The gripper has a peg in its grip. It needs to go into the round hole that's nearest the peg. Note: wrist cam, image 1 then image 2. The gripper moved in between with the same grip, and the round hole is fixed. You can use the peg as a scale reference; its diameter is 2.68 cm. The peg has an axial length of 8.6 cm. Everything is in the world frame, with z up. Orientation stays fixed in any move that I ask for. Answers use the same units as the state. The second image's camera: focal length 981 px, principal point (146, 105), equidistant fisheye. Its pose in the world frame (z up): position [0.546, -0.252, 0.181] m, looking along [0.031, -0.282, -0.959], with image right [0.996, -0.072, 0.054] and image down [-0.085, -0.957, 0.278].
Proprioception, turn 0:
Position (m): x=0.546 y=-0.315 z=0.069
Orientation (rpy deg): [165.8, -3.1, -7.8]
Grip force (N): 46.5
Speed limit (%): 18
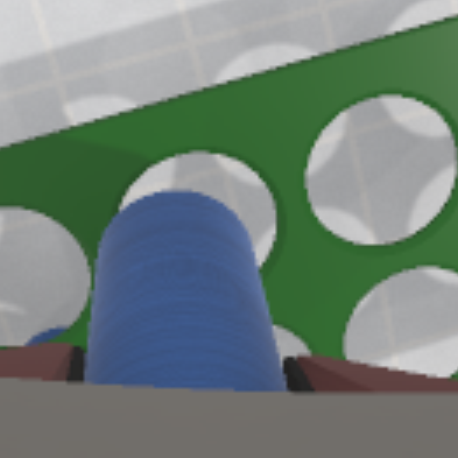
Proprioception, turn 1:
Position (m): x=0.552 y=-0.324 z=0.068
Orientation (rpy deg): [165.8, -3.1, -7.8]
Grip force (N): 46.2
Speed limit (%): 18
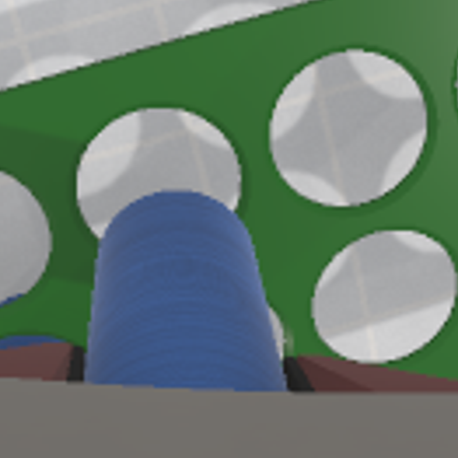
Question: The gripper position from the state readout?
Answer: x=0.552 y=-0.324 z=0.068
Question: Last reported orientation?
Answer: [165.8, -3.1, -7.8]
